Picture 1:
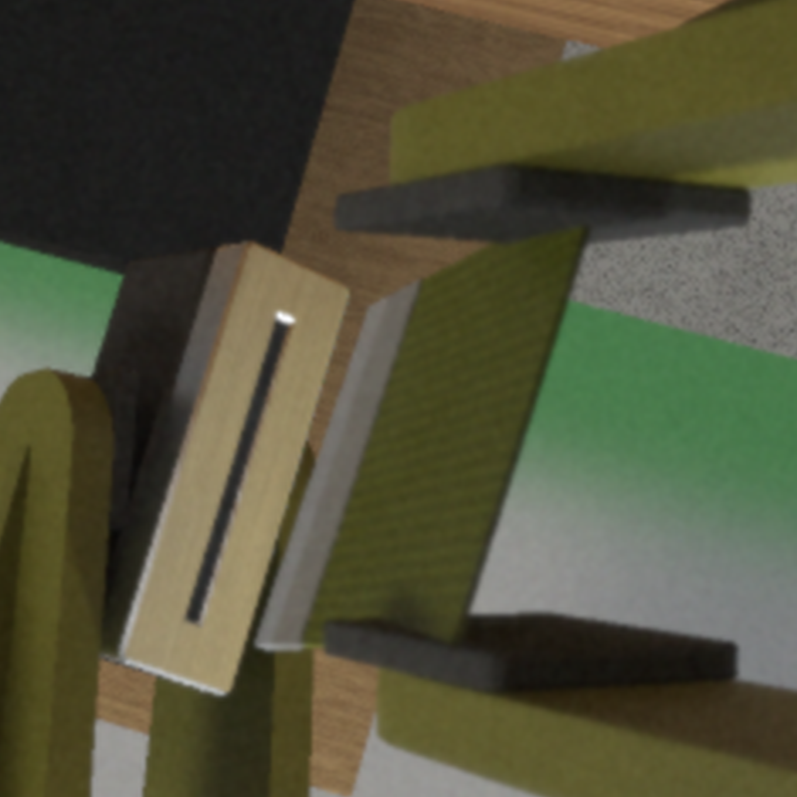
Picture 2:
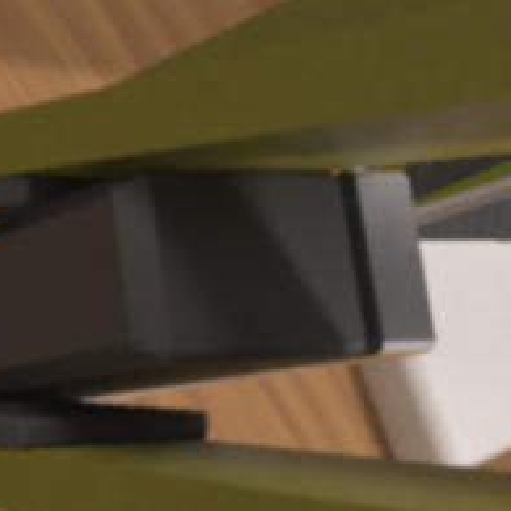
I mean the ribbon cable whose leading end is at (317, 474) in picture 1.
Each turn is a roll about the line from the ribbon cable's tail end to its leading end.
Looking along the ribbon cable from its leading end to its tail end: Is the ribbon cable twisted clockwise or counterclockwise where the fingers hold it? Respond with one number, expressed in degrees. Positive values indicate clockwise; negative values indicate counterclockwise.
-21

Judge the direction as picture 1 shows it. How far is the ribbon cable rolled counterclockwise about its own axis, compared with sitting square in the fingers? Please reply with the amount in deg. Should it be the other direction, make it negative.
-21
